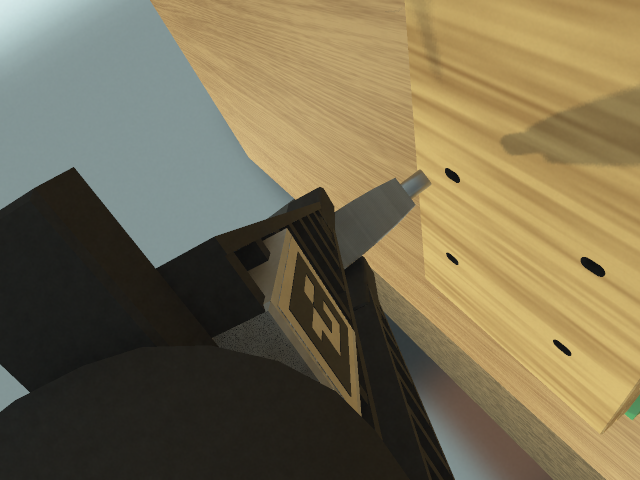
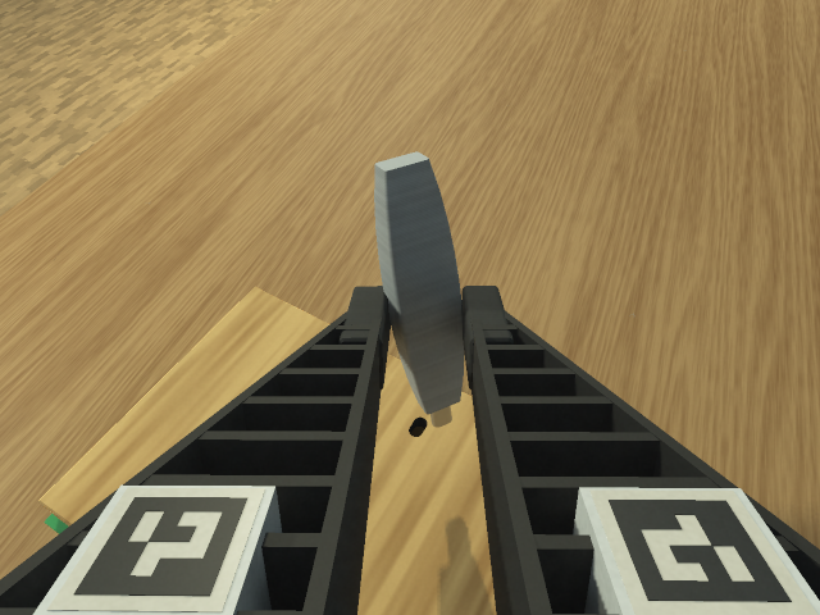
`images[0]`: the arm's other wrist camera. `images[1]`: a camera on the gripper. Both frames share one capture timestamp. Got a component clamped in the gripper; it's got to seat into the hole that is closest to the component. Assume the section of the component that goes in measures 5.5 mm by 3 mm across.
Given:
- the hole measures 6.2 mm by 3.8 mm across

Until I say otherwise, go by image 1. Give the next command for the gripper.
Tilt the component's rear end 3° up in the image and 21° toward the camera, pivoting on its tip. Roll it 36° counterclockwise, as seen from its rear end. Move the component 3.8 mm down in the image and 5.4 mm away from the camera. Then slide it straight in.
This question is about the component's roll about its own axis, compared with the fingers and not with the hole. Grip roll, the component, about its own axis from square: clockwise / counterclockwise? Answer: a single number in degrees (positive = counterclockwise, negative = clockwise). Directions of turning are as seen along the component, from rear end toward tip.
25
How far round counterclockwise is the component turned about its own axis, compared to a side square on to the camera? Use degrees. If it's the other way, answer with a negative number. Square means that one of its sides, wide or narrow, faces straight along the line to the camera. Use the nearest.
3
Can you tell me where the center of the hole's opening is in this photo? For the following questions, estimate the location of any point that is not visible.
[452, 175]
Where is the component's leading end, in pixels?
[425, 176]
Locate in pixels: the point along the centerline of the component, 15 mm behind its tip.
[381, 209]
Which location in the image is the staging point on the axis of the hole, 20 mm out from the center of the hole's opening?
[398, 210]
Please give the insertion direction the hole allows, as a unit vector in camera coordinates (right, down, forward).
[0.82, -0.53, 0.23]
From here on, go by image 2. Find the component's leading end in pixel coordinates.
[442, 421]
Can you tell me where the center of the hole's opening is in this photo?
[418, 427]
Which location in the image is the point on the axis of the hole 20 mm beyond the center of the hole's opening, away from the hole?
[422, 388]
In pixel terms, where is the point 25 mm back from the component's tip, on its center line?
[429, 341]
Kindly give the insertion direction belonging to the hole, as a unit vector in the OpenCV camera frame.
[-0.04, 0.63, 0.78]
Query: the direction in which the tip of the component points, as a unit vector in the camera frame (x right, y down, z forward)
[0.14, 0.84, 0.53]
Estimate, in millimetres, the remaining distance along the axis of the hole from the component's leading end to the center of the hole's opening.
10.1 mm
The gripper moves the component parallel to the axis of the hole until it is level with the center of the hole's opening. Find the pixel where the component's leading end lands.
[439, 439]
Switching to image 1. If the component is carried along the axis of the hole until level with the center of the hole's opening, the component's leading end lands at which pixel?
[453, 158]
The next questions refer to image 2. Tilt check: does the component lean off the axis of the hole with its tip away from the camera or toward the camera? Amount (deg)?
17° toward
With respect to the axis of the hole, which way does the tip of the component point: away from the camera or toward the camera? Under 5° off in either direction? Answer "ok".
toward
